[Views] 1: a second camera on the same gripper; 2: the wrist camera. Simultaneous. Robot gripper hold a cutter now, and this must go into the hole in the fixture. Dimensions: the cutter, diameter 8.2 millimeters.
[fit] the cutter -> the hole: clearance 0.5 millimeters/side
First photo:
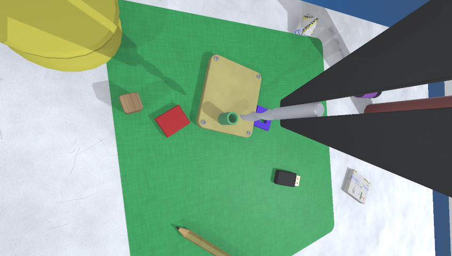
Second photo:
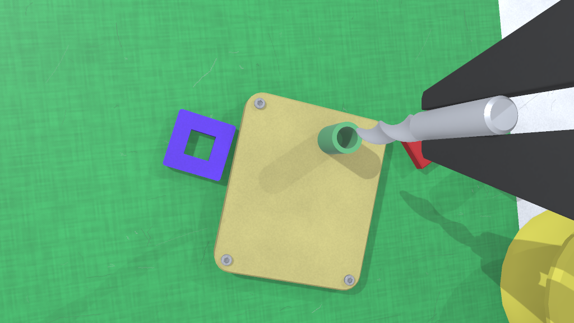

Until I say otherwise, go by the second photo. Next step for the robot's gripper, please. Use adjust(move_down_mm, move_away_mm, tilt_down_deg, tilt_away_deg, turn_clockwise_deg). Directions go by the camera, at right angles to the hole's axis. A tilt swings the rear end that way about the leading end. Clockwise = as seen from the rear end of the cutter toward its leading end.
adjust(0.0, 0.0, 0, 0, 0)
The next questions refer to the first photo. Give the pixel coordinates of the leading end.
[243, 117]
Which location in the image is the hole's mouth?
[232, 118]
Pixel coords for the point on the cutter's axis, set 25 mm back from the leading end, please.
[261, 115]
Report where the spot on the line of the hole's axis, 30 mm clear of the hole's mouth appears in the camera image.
[250, 116]
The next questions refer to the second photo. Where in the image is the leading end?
[364, 134]
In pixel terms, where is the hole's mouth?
[347, 137]
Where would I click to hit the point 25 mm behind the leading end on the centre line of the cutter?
[396, 130]
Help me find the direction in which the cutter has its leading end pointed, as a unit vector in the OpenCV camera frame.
[-0.22, 0.00, 0.98]
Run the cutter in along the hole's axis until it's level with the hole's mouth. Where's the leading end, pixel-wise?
[347, 137]
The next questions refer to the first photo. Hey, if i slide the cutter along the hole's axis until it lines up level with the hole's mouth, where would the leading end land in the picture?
[232, 118]
